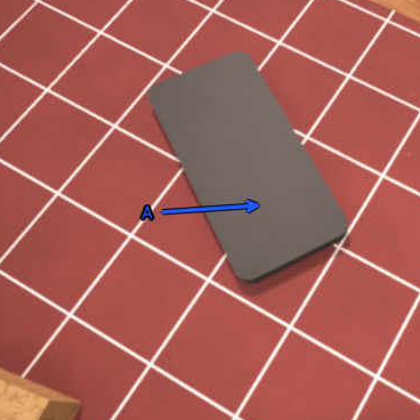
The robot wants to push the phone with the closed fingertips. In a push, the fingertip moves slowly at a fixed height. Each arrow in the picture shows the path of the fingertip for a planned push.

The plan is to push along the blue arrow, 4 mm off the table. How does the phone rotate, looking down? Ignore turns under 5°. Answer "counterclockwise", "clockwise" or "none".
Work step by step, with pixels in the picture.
The push goes from (163, 211) to (257, 205).
In the picture, it goes mostly right.
The center of mass is at (244, 159).
The push's line passes below the center of mass.
Pushing right, below the center of mass, turns it counterclockwise.
Answer: counterclockwise
